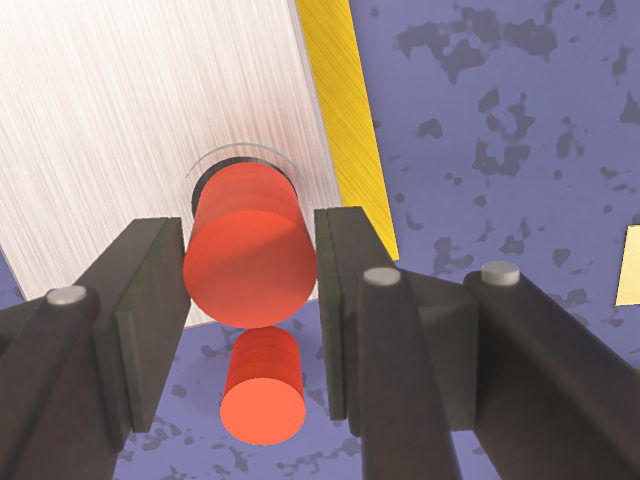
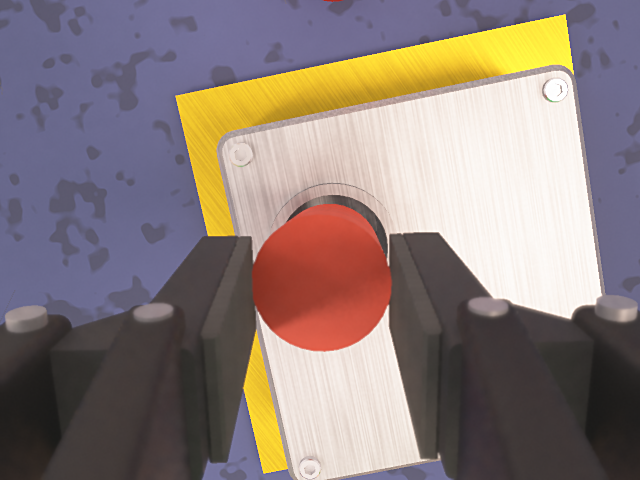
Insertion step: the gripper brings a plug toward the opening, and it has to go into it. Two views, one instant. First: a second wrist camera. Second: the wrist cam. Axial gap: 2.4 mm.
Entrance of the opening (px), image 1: x=245, y=207
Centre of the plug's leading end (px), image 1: x=248, y=208
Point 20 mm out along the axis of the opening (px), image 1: x=239, y=246
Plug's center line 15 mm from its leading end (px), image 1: x=249, y=237
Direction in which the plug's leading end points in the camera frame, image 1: [-0.11, -0.43, 0.90]
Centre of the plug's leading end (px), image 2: x=329, y=253
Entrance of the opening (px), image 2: x=333, y=249
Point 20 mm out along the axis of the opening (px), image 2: x=335, y=267
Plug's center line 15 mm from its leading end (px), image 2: x=325, y=267
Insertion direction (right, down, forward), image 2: [0.00, -0.16, 0.99]
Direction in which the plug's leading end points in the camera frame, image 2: [0.06, -0.16, 0.98]
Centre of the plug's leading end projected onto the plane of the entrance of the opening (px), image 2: x=329, y=251
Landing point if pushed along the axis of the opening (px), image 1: x=249, y=204

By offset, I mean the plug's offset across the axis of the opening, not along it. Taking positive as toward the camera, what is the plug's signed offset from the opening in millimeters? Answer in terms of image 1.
+0.7 mm

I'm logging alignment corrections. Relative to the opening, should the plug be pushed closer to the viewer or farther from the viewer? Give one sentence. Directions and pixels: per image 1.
It should be pushed farther from the viewer.

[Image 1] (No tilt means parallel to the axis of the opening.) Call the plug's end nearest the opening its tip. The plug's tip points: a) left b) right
a

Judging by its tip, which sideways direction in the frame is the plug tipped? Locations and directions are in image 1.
Left

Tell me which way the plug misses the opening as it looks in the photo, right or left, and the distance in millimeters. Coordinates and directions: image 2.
Left, 0.9 millimeters
